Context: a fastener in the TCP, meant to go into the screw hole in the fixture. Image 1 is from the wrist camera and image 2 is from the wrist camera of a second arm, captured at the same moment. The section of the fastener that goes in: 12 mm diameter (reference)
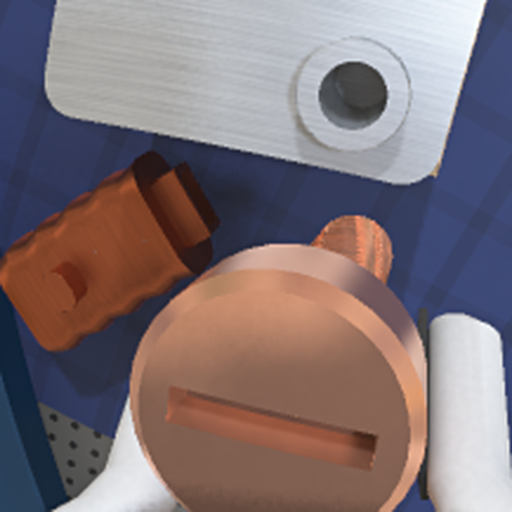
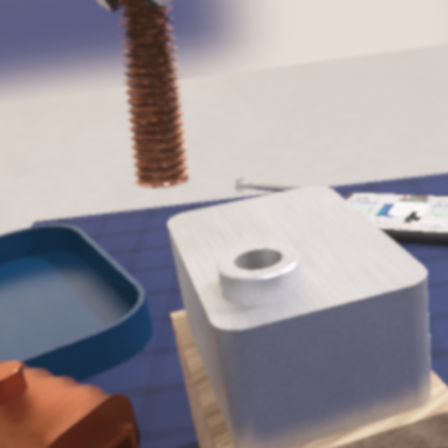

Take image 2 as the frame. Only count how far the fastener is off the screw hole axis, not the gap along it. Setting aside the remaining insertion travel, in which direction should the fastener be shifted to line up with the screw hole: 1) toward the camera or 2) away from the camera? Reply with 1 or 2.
2

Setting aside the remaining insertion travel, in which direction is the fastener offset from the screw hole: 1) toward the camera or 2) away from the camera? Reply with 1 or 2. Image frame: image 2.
1

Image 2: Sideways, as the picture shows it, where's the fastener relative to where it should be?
Too far left

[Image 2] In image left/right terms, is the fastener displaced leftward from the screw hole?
Yes

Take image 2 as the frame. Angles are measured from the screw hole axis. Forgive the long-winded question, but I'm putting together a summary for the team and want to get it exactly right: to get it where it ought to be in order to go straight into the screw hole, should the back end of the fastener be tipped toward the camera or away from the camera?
Toward

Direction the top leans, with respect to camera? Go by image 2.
Away from the camera.

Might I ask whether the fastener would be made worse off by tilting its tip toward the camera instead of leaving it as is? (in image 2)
Yes

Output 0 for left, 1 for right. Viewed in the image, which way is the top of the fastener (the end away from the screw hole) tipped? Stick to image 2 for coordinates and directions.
1

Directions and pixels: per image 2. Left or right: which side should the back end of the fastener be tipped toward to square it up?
Left
